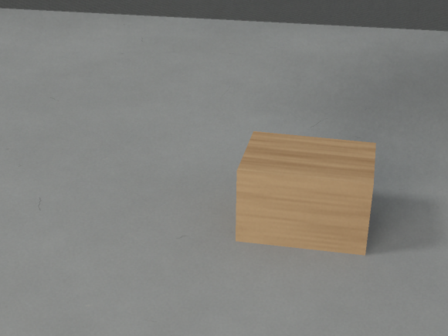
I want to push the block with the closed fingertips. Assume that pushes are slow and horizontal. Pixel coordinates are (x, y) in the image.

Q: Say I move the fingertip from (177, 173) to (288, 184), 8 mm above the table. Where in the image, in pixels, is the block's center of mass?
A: (307, 190)

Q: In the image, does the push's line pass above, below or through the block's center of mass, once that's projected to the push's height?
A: Above it

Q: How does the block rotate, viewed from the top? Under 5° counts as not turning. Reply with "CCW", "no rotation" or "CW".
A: CW
